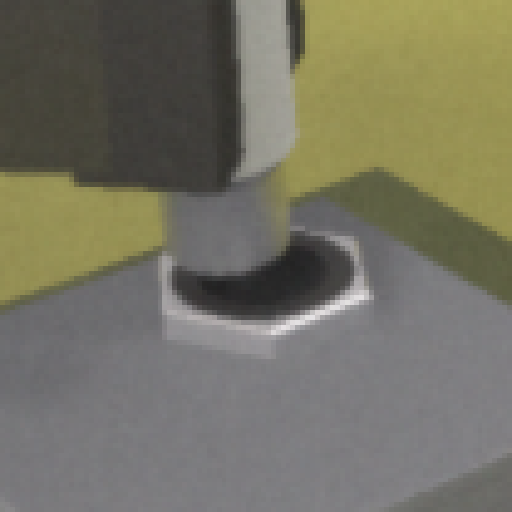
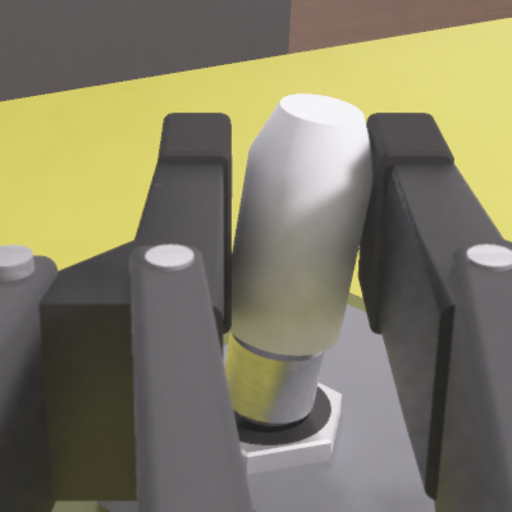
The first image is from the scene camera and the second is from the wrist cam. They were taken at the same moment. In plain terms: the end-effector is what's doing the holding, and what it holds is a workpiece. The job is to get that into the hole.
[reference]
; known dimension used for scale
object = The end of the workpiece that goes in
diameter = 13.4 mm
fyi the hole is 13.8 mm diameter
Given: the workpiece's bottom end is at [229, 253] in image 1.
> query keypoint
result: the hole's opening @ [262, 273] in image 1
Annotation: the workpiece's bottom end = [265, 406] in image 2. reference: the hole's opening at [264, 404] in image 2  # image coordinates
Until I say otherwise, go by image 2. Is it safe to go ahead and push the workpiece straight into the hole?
Not yet. Swing the workpiece's tail end 7° left, pivoting on its tip. Shift the workpiece 3.5 mm to the far side. Then guide it straight in.
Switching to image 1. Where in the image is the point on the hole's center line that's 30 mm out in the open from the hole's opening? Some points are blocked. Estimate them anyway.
[246, 4]
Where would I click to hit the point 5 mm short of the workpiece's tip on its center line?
[224, 213]
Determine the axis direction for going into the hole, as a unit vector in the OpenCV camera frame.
[0.06, 0.85, 0.53]
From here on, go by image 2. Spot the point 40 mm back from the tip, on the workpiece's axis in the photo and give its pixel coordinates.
[314, 148]
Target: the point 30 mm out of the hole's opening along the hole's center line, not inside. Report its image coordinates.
[273, 218]
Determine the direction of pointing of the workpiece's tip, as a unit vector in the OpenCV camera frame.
[-0.14, 0.90, 0.41]
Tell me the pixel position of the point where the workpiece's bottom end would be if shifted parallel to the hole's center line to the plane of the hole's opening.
[264, 418]
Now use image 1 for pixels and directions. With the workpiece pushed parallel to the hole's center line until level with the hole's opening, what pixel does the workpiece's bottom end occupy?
[230, 270]
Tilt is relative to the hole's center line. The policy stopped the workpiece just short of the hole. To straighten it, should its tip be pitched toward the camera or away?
Its tip should be pitched toward the camera.
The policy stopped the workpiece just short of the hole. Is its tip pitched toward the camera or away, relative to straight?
Its tip is pitched away from the camera.
